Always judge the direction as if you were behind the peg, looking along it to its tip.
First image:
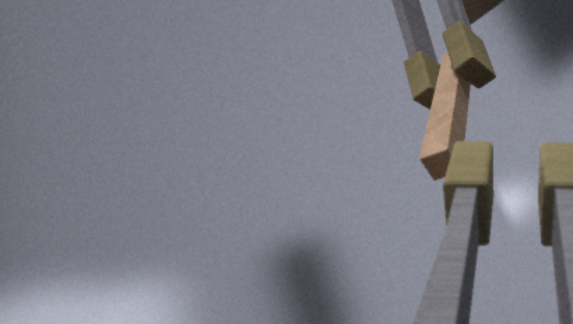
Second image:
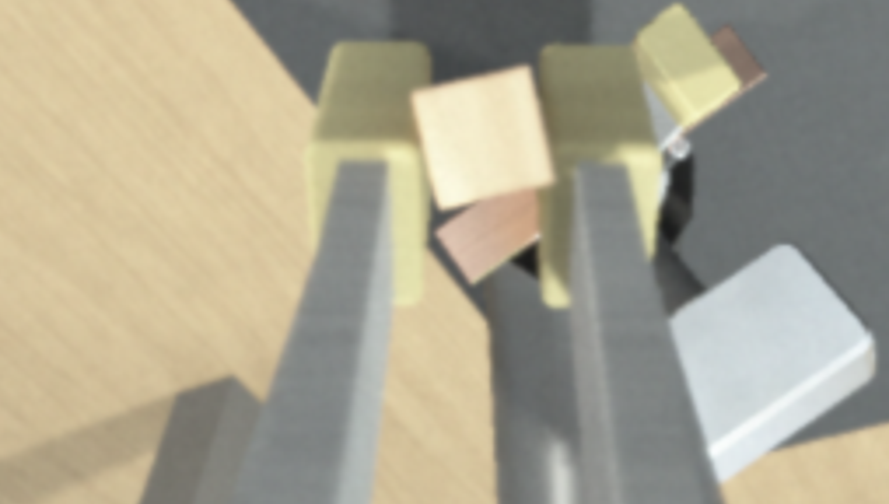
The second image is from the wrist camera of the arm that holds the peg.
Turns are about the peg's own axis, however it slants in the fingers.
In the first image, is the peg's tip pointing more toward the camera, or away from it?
Toward
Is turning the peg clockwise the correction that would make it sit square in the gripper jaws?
Yes
